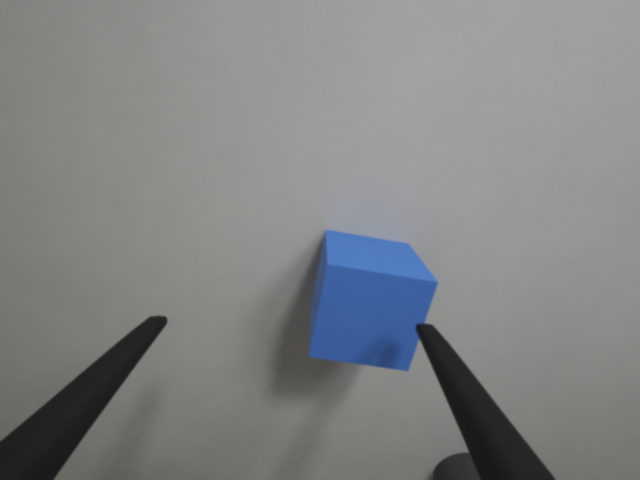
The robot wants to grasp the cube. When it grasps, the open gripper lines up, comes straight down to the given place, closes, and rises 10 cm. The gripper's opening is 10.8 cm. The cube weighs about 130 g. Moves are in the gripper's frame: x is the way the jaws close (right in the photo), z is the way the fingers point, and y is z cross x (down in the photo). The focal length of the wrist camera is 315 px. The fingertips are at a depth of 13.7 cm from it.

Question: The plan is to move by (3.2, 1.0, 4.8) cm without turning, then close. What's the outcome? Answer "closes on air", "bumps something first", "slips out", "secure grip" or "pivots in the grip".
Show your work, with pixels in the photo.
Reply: Open fingertips: (260, 289) and (443, 295)
Their height above the table: 1.7 cm
Way in: clear.
The fingers overlap it by 3.5 cm from their tips.
Width at the pads: 5.2 cm
Once gripped, the pads press on it about 10° from head-on.
Weight: about 130 g
Center of mass: (363, 294), 0.4 cm horizontally from the middle of where it's gripped
The pads can hold that.
Answer: secure grip

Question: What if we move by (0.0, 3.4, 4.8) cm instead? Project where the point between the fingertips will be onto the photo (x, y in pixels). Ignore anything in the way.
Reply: (298, 325)

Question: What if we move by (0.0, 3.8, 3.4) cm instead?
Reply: (296, 345)
